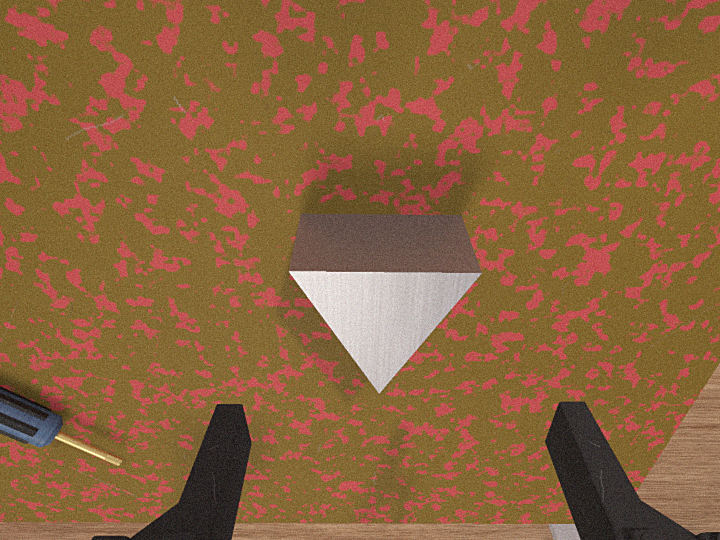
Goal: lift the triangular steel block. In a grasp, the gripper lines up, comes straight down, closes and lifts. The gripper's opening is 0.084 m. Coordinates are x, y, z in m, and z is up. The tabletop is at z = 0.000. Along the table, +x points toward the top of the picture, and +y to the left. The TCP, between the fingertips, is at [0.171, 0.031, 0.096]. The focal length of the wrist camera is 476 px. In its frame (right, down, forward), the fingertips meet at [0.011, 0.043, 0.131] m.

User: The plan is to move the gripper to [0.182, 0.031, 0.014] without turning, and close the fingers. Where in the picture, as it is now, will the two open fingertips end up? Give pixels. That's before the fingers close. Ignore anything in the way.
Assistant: [282, 234] and [491, 232]

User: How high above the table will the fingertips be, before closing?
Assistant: 0.014 m

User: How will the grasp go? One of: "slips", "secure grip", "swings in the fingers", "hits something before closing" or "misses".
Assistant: secure grip

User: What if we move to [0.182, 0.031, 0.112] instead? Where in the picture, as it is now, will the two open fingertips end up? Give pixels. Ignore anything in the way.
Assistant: [227, 452] and [585, 450]

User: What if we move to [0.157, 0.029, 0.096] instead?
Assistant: [259, 453] and [546, 451]

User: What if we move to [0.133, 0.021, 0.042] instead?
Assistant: [308, 371] and [510, 369]

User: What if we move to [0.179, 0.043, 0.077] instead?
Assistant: [215, 354] and [496, 352]
